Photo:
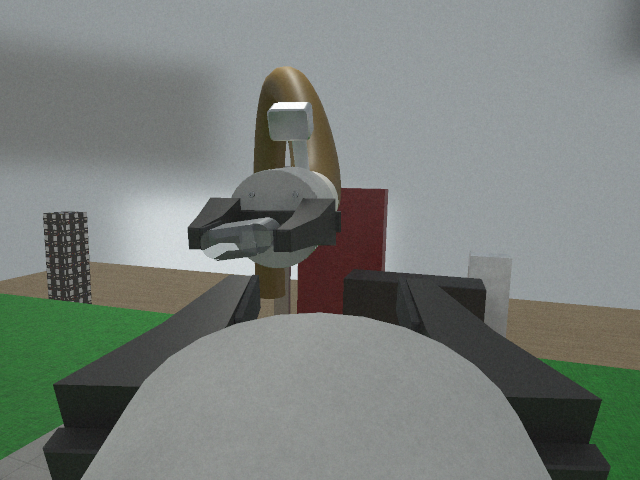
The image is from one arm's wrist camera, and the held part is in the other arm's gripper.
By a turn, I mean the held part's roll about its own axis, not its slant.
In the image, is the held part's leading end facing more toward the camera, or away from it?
Toward
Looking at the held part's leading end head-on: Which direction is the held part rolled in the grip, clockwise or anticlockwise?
Anticlockwise
